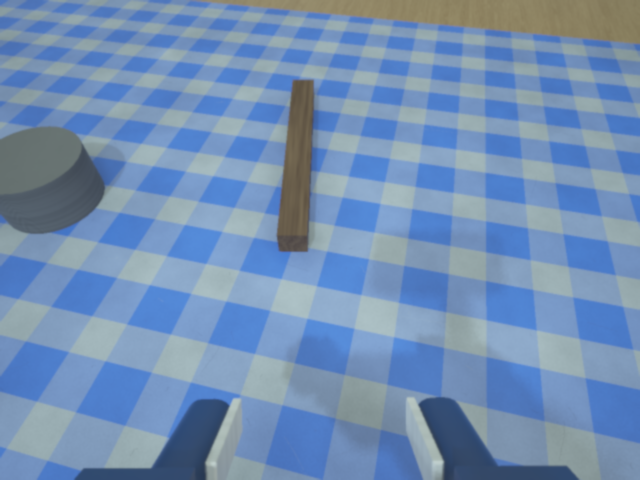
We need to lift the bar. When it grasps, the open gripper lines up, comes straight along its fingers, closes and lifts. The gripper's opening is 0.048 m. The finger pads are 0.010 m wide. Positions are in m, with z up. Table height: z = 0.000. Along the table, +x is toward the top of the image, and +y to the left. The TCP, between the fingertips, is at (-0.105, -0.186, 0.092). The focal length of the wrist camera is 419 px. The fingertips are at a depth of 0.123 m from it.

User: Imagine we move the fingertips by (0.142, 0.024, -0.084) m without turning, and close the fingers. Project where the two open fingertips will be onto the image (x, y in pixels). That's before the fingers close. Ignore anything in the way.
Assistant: (249, 229) and (322, 228)

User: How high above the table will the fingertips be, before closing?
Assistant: 0.009 m

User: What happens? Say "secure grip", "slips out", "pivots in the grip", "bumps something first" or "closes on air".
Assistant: secure grip

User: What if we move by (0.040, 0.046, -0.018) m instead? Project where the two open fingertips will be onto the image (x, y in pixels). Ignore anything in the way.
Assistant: (141, 322) and (265, 321)

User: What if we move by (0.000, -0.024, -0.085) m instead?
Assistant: (323, 470) and (429, 470)

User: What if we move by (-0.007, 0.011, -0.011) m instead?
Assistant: (209, 449) and (366, 448)
